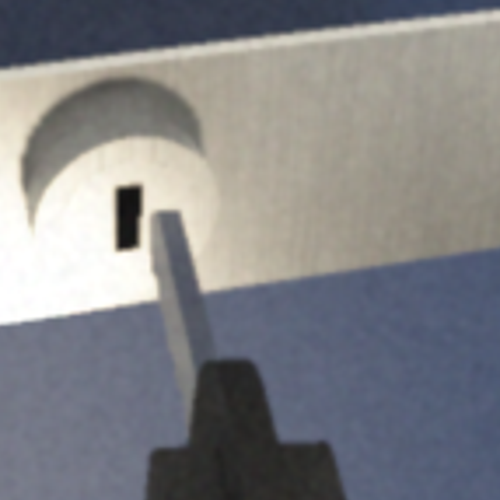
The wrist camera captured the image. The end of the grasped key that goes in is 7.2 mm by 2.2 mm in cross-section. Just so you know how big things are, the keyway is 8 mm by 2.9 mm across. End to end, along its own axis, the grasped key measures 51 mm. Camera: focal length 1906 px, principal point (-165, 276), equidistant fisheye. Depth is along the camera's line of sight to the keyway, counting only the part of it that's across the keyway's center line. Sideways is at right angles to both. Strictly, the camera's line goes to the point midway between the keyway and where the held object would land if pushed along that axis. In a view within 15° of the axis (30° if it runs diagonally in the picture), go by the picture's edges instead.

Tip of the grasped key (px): (160, 222)
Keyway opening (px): (127, 218)
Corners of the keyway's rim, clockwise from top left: (114, 186), (143, 182), (141, 249), (112, 253)
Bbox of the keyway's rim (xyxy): [112, 182, 143, 253]
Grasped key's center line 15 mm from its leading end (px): (185, 328)
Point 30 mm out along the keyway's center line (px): (221, 418)
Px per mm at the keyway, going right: 10.3
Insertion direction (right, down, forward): [-0.15, -0.59, 0.80]
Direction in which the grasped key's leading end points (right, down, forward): [-0.01, -0.62, 0.79]
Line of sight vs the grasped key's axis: 38°
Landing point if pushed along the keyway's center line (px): (130, 162)

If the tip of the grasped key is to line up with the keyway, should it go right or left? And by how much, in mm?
3 mm left

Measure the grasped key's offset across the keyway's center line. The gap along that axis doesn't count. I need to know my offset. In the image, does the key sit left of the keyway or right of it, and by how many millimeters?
Right of it, 3 mm

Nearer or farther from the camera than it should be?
nearer

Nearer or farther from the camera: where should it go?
farther
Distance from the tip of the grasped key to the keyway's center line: 7 mm
